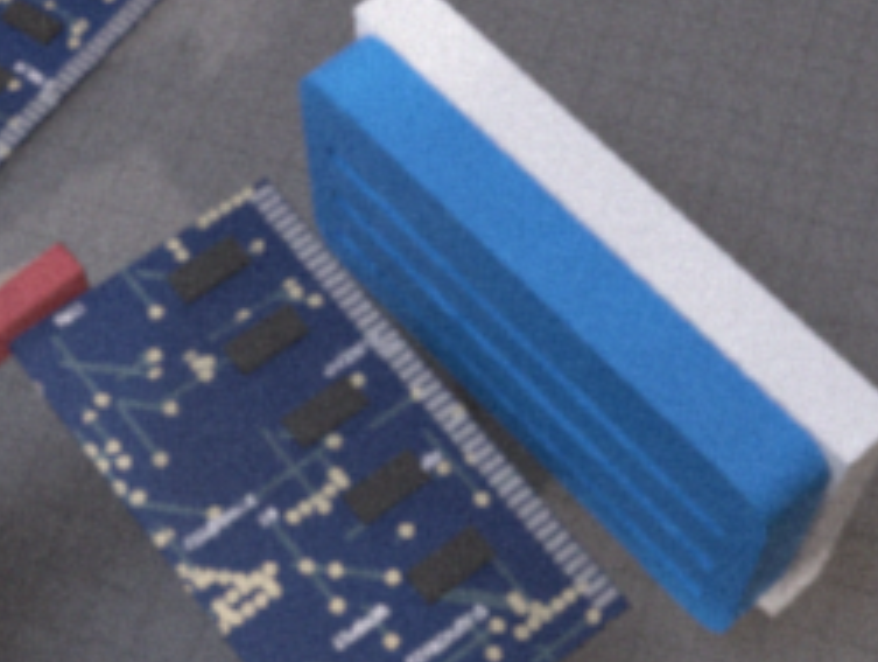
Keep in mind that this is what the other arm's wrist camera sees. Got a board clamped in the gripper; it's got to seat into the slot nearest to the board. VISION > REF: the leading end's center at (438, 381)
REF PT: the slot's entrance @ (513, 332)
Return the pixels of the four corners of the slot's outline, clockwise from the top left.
(329, 147), (721, 529), (718, 537), (330, 158)
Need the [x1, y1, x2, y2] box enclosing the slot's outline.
[329, 147, 721, 537]
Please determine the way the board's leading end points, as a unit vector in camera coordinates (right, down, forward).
[0.78, -0.55, 0.30]
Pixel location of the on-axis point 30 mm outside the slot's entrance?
(355, 457)
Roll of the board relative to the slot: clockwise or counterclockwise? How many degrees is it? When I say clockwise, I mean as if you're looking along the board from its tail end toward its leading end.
Clockwise, 3°
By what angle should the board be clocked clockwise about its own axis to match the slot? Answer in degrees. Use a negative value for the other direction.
-3
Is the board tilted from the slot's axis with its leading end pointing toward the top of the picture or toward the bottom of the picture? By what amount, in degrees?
Down, 3°
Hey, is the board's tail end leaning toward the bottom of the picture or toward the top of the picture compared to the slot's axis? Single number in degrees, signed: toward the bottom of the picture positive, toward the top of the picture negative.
-3
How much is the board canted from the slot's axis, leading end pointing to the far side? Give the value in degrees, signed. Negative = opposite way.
-1
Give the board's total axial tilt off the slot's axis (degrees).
3°
